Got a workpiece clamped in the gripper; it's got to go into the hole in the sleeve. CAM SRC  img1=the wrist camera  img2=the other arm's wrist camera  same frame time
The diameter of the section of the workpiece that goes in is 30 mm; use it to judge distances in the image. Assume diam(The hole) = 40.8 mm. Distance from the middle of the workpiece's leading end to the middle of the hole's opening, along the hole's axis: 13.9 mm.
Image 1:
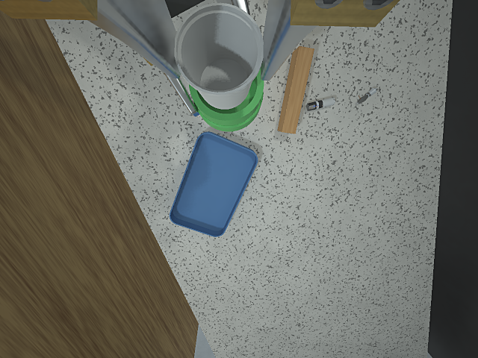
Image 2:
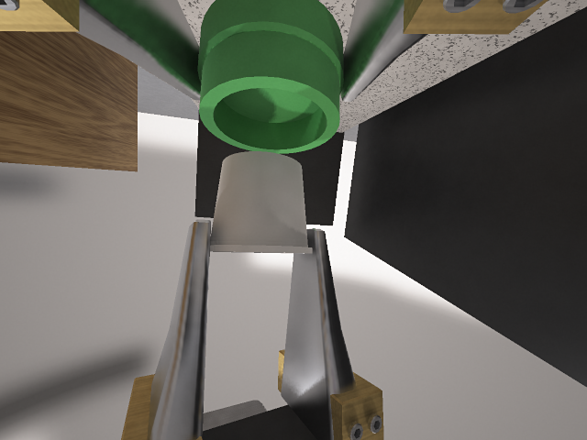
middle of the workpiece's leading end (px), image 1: [224, 83]
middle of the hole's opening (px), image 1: [226, 82]
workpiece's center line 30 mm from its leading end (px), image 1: [219, 52]
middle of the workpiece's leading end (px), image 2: [262, 167]
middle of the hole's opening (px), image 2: [271, 125]
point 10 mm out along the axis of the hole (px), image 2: [270, 151]
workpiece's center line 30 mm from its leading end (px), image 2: [260, 246]
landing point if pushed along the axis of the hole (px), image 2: [264, 133]
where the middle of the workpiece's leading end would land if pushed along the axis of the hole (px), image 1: [226, 93]
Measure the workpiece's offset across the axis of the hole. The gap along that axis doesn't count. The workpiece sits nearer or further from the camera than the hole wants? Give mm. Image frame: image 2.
Further, 6.4 mm.
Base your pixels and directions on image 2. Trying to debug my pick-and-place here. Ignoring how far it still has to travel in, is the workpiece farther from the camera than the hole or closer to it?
Farther
